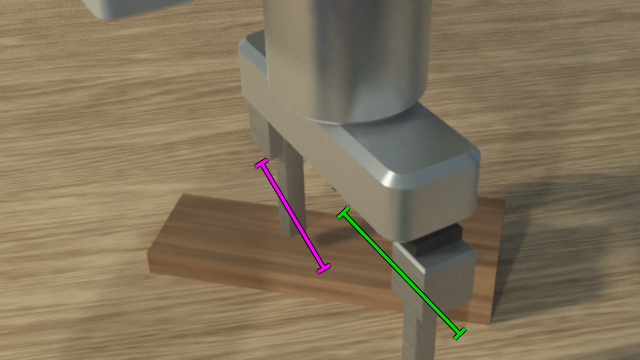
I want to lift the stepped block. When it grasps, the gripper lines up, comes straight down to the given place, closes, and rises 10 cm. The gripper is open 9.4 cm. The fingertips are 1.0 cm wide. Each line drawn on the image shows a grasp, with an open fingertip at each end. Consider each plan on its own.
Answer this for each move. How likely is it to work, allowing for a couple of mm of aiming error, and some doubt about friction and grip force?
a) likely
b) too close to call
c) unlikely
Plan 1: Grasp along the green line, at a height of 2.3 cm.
c
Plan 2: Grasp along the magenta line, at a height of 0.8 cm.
c
